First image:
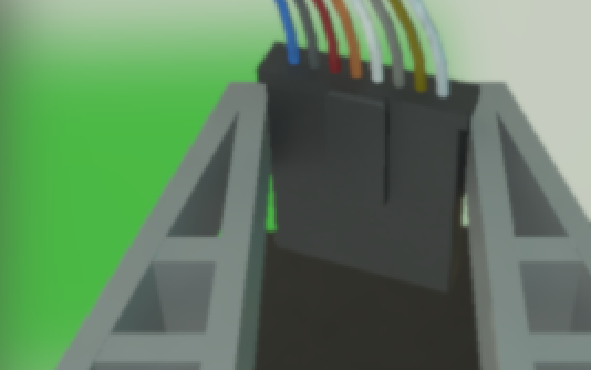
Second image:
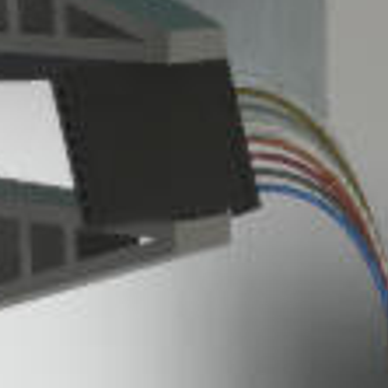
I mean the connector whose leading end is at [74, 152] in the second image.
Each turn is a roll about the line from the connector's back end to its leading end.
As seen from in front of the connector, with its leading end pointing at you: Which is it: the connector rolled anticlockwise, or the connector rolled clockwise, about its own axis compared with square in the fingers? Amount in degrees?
anticlockwise, 19°
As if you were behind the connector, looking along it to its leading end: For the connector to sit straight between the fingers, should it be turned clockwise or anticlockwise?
anticlockwise
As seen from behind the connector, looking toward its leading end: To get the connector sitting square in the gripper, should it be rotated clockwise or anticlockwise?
anticlockwise
